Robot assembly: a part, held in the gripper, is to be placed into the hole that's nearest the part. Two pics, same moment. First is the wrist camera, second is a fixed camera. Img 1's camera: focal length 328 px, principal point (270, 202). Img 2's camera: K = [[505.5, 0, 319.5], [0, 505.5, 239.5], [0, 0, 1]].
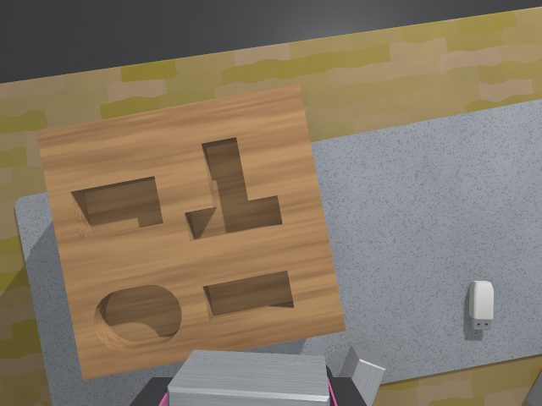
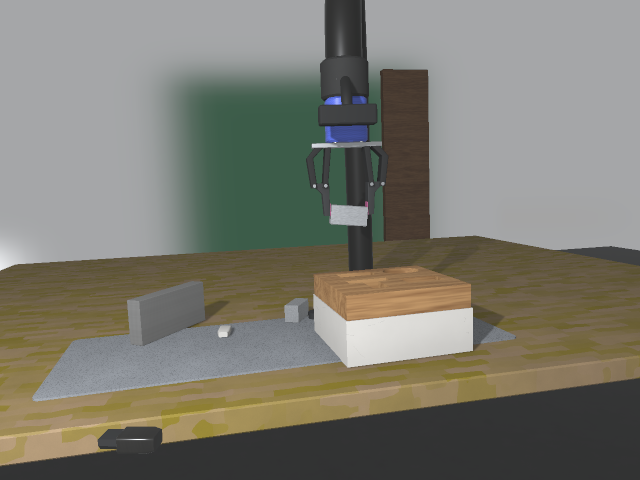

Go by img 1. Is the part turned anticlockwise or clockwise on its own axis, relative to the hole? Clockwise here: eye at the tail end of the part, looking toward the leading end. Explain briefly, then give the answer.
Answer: Across its leading end, its midline runs from (197, 376) to (321, 383)
Matched to the hole, that would run from (198, 387) to (320, 371)
So it's rolled about 11° clockwise
=> clockwise
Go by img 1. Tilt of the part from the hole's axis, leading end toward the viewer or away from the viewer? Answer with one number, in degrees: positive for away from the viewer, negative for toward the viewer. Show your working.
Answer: If it were straight, the part would be seen about 28° from end-on
It's seen about 30° from end-on
Its tail end leans 30 - 28 = 2° away from the viewer, so its leading end points toward the viewer
=> -2
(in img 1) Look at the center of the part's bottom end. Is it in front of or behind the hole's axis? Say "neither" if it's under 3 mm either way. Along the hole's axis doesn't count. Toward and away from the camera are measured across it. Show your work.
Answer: Img 1: leading end at (258, 379), hole at (248, 297)
Img 2: leading end at (347, 224), hole at (356, 274)
Let g be the gap along the axis, d the offset away from img 1's camera, and s the offset to the right in img 1
s ≈ 10.0 mm
In img 1 it looks 28.2 mm out along the axis: 0.28 g + 0.96 d - 0.08 s = 28.2
In img 2 it looks 67.8 mm out along the axis: 0.98 g + 0.18 d = 67.8
Solving: g = 67.2 mm, d = 10.6 mm
=> behind
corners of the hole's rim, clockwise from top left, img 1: (202, 286), (287, 270), (294, 308), (209, 324)
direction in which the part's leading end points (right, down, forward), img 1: [0.10, -0.02, 0.99]
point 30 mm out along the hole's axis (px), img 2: (355, 252)
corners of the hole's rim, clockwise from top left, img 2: (336, 274), (370, 271), (376, 274), (341, 277)
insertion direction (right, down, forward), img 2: [0.04, 0.99, 0.11]
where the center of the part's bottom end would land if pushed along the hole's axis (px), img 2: (348, 273)
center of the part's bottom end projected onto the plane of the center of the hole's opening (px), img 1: (262, 317)
